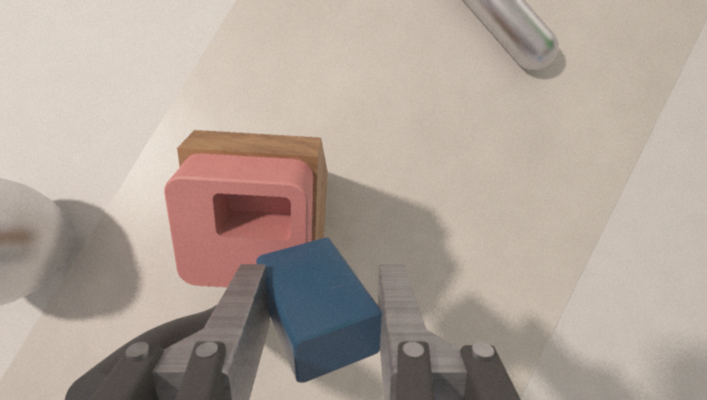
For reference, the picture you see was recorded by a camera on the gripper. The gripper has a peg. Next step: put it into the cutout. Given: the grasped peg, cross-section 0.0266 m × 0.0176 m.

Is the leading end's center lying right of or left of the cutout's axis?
Right
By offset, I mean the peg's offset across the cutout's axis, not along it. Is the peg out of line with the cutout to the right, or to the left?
right
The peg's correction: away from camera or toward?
Toward the camera.
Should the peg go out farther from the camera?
No
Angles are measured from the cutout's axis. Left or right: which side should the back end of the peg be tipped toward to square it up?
Left
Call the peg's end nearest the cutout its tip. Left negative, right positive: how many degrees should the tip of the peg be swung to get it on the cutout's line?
25.2°
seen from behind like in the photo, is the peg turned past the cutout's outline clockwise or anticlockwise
anticlockwise
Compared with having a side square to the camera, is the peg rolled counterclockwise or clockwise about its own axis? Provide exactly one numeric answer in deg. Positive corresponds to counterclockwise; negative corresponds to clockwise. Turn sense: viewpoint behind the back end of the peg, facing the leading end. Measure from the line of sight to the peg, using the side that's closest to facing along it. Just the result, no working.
-18.4
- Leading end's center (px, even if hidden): (295, 265)
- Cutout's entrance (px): (252, 217)
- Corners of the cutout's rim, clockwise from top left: (211, 192), (290, 197), (291, 240), (216, 236)
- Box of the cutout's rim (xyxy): [211, 192, 291, 240]
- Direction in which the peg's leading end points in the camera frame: [-0.43, -0.46, 0.78]
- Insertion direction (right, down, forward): [0.01, -0.47, 0.88]
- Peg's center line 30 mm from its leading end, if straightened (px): (282, 331)
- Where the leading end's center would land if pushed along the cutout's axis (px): (298, 248)
